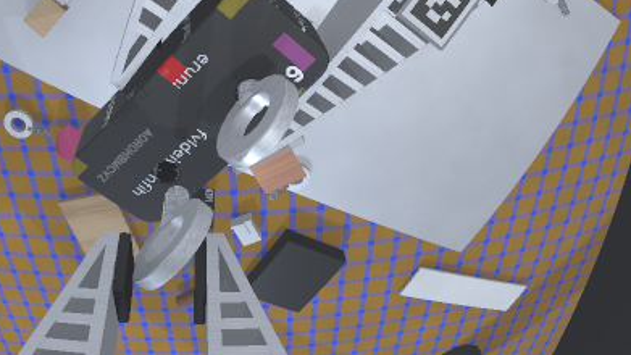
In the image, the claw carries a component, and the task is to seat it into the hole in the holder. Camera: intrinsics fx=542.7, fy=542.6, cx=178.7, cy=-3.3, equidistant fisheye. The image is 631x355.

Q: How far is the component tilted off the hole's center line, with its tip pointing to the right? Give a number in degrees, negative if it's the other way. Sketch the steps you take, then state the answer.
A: Tip at (177, 195)
30 mm back along its center line: (168, 257)
If it were straight, that would be at (173, 284)
The difference has a component of 6.6 px to the left
At about 4.99 px/mm, that's 6.6 / 4.99 = 1.3 mm
Its rear end leans asin(1.3 / 30) = 2° that way, so its tip points to the right
So: 2

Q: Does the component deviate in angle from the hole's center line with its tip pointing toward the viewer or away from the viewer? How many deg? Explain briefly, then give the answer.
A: If it were straight, the component would be seen about 39° from end-on
It's seen about 25° from end-on
Its rear end leans 39 - 25 = 14° toward the viewer, so its tip points away from the viewer
So: 14° away

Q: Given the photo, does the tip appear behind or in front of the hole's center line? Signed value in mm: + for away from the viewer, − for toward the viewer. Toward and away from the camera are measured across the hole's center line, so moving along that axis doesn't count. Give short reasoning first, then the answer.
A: Tip at (177, 195), hole at (166, 173)
Gap along the axis ≈ 6.6 mm
Pushed straight in, it lands at (178, 179)
Its miss has a component of 6.0 px away from the viewer
Scale that way ≈ 3.04 px/mm
Offset = 6.0 / 3.04 = 2.0 mm
So: 2.0

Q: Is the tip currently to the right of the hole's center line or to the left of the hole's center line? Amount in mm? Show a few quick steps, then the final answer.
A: Tip at (177, 195), hole at (166, 173)
Gap along the axis ≈ 6.6 mm
Pushed straight in, it lands at (178, 179)
Its miss has a component of 12.5 px to the right
Scale that way ≈ 3.89 px/mm
Offset = 12.5 / 3.89 = 3.2 mm
So: 3.2 mm right

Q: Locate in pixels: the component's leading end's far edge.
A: (176, 205)

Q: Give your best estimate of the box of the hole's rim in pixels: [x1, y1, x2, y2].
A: [153, 162, 179, 183]

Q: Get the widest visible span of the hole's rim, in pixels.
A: 26

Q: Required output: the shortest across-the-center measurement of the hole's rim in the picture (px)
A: 21

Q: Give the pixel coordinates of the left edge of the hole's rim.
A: (153, 172)

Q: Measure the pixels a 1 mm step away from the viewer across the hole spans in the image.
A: 3.1

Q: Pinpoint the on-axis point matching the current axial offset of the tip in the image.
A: (164, 188)
